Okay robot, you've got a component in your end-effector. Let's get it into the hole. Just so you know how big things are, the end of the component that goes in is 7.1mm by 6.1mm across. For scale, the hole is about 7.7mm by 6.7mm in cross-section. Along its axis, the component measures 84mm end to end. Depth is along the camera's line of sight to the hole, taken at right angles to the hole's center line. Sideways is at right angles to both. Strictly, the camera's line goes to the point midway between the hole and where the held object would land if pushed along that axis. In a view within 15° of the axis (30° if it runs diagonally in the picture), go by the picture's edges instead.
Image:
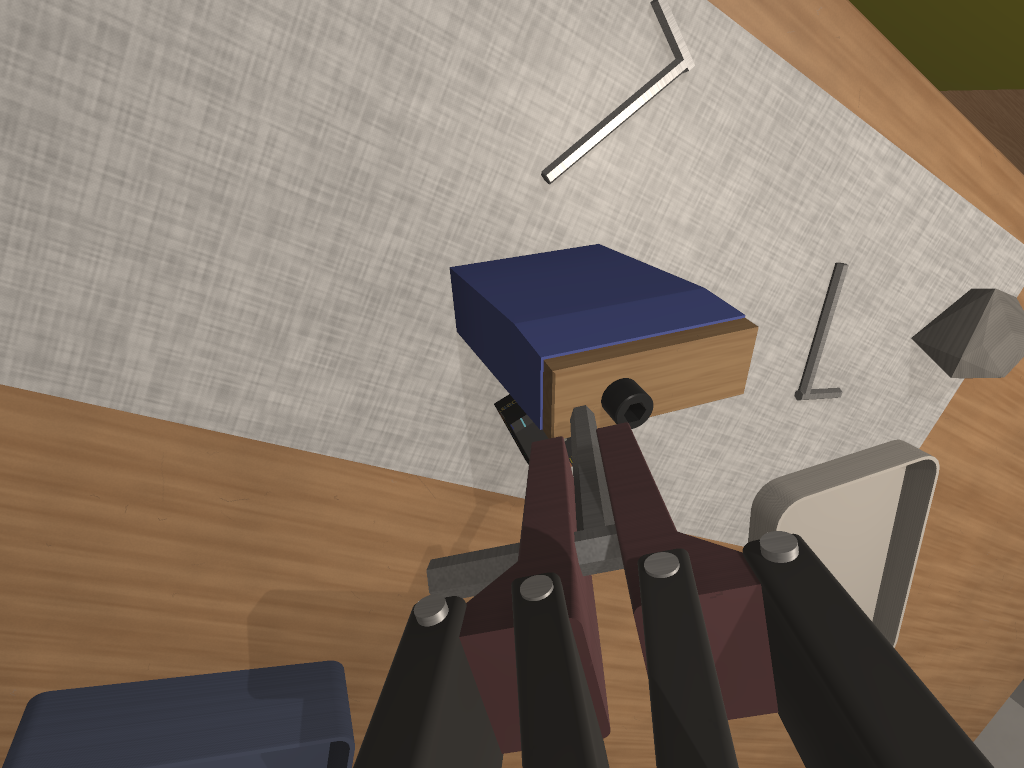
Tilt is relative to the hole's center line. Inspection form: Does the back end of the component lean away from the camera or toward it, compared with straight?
The back end leans 31° toward the camera.
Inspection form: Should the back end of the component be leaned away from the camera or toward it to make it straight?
The back end should be leaned 31° away from the camera.
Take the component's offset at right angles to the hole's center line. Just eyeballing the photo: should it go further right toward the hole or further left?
It should go further right.
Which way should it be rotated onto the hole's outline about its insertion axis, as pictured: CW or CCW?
CW
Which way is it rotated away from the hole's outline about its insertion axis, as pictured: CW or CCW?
CCW
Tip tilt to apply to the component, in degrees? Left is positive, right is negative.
+7°
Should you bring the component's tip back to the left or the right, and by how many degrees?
The left, 7°
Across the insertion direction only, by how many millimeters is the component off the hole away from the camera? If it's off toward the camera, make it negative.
-15 mm
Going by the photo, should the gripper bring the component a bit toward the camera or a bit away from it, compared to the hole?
A bit away from the camera, 15 mm.
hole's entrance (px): (635, 412)
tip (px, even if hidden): (582, 416)
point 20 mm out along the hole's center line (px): (671, 452)
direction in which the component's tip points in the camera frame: [0.07, -0.22, 0.97]
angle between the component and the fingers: 10°
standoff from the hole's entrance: 2 mm
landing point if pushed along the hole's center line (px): (579, 412)
